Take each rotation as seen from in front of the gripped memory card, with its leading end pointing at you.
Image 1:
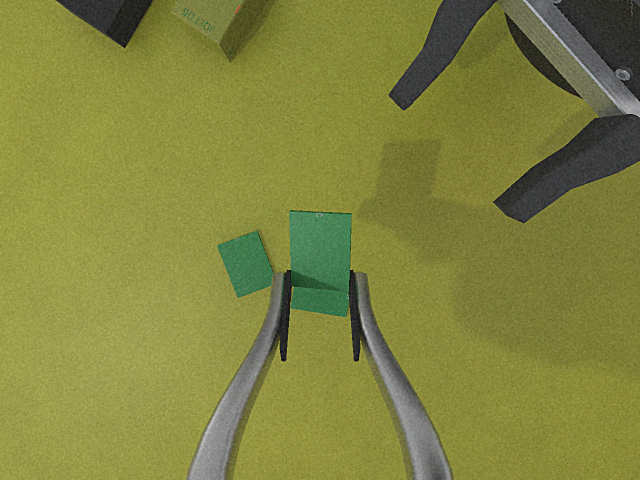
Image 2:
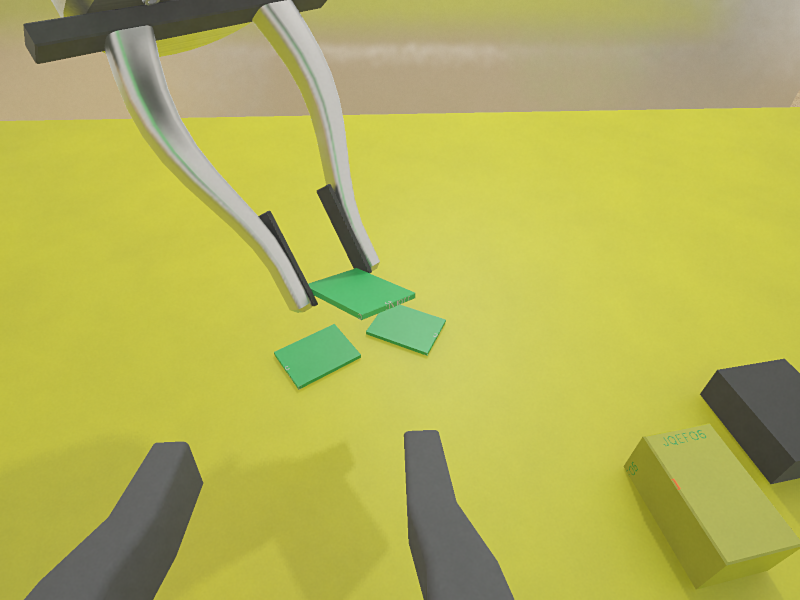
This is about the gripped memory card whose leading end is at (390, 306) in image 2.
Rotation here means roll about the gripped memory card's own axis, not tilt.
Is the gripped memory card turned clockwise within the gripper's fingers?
Yes
